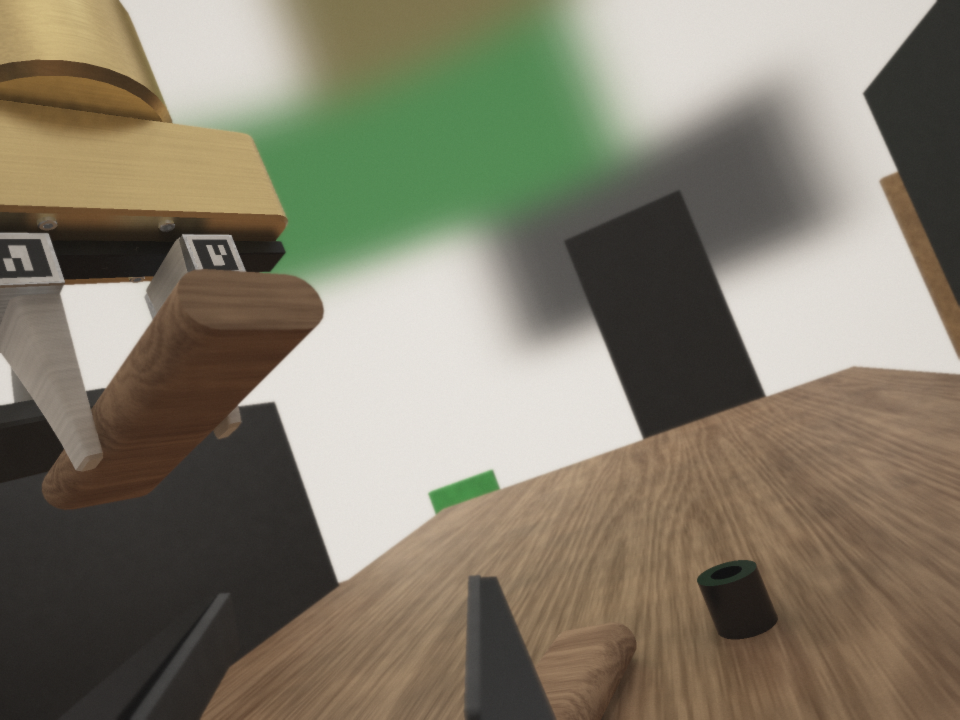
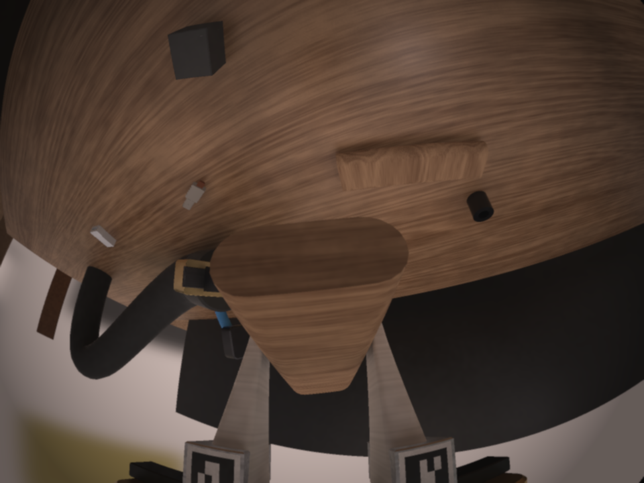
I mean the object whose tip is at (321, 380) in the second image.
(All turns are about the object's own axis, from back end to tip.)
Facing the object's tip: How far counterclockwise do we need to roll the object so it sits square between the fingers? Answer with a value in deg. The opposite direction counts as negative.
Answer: 5
